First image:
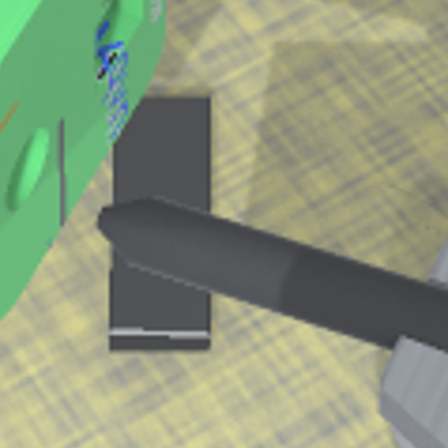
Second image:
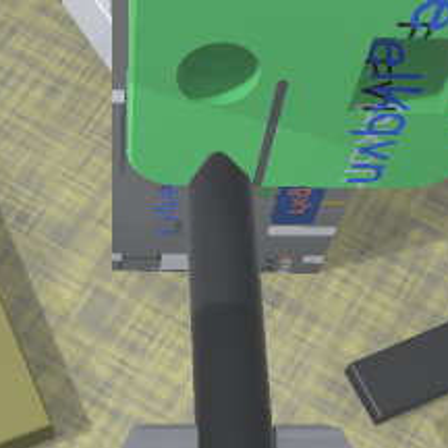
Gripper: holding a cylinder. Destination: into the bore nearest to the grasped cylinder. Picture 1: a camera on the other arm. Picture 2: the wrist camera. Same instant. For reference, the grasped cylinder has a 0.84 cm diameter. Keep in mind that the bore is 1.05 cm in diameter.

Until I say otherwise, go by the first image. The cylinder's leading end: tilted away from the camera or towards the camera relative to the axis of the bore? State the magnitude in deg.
5° away
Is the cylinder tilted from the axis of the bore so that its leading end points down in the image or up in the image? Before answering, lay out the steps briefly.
Leading end at (102,217)
30 mm back along its center line: (343,295)
If it were straight, that would be at (341,315)
The difference has a component of 19.4 px up in the image
At about 9.0 px/mm, that's 19.4 / 9.0 = 2.2 mm
Its tail end leans asin(2.2 / 30) = 4° that way, so its leading end points down in the image
Answer: Down
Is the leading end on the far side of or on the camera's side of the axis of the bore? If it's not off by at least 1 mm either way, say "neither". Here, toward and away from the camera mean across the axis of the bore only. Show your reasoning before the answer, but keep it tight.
The first image: leading end at (102,217), bore at (27,169)
The second image: leading end at (217,160), bore at (218,75)
Let g be the gap along the axis, d the offset away from the first image's camera, and s the offset downward in the first image
s ≈ 1.8 mm
In the first image it looks 10.0 mm out along the axis: 0.96 g + 0.29 d = 10.0
In the second image it looks -0.3 mm across the axis (right is positive): 0.41 d - 0.91 s = -0.3
Solving: g = 9.4 mm, d = 3.3 mm
Answer: Far side
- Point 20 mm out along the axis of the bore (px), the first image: (184,233)
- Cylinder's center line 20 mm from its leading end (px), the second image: (225,292)
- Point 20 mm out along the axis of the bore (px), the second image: (221,214)
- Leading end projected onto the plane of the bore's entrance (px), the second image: (216,97)
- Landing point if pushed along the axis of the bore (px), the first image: (29,187)
